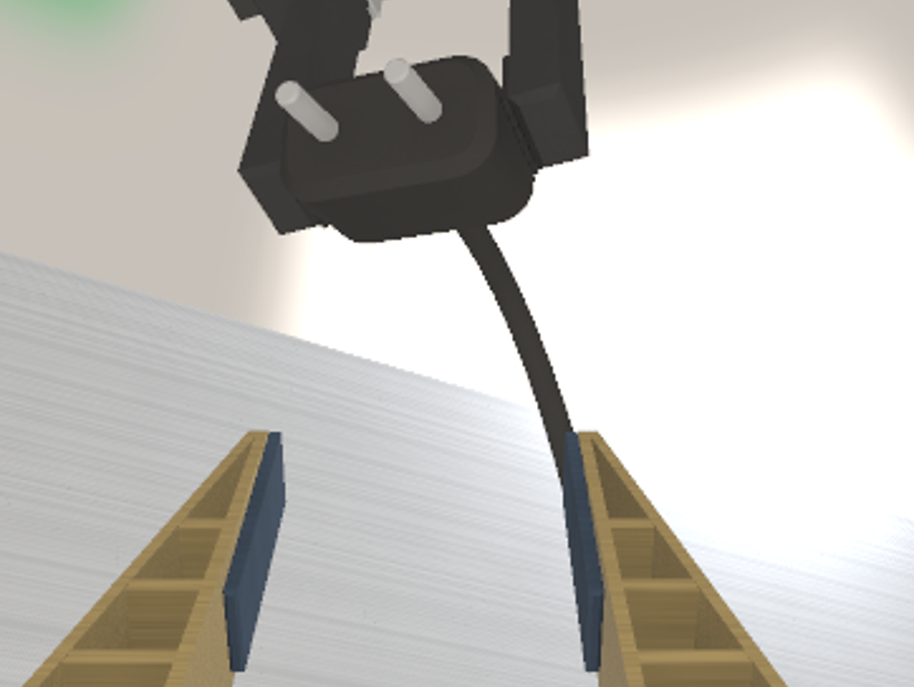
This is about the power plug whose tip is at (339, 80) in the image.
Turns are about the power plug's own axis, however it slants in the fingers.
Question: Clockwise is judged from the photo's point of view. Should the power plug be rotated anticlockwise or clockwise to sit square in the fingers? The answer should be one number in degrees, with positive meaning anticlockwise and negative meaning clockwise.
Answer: 5.1

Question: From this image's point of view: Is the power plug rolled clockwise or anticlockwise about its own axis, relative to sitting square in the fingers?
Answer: Clockwise

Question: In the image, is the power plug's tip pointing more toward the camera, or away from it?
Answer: Toward

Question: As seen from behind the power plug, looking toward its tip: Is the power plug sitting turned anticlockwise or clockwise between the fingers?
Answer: Anticlockwise

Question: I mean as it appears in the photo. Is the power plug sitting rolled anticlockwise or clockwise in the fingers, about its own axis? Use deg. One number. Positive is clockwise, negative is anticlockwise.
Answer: 5.1
